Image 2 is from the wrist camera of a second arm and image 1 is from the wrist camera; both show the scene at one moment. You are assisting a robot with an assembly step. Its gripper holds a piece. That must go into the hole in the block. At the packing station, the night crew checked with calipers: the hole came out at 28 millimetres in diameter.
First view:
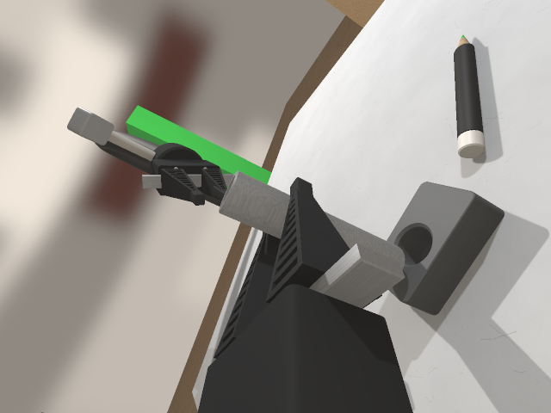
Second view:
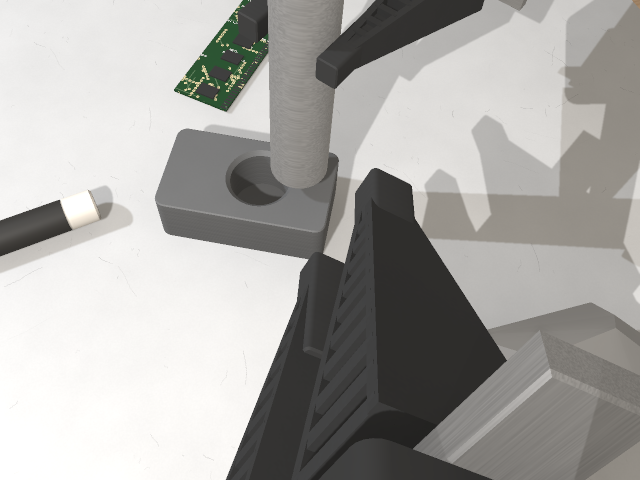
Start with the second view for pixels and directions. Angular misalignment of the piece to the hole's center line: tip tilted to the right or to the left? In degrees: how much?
Left, 0.7°

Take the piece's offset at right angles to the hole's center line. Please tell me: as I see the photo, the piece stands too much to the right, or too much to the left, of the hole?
Too much to the right

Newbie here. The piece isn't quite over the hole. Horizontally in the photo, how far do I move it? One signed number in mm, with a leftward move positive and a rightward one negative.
+18.1 mm

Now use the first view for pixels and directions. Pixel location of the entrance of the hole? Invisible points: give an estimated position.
(411, 244)

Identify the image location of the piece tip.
(388, 263)

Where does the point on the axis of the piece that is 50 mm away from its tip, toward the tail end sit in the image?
(326, 235)

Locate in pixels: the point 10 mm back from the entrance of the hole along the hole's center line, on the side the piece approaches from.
(400, 238)

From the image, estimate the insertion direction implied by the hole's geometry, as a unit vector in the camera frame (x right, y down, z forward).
[0.88, 0.41, 0.25]

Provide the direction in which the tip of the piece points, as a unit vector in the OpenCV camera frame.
[0.88, 0.40, 0.25]

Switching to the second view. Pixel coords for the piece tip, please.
(299, 165)

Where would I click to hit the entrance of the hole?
(259, 177)

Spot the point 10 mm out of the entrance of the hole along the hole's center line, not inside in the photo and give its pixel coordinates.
(259, 164)

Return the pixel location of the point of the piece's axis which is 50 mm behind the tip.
(302, 89)

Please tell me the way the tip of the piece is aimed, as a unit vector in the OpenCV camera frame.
[-0.05, 0.50, 0.86]

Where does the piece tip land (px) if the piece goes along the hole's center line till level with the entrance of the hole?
(298, 178)

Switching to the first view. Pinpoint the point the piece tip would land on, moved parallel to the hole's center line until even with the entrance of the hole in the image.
(400, 268)
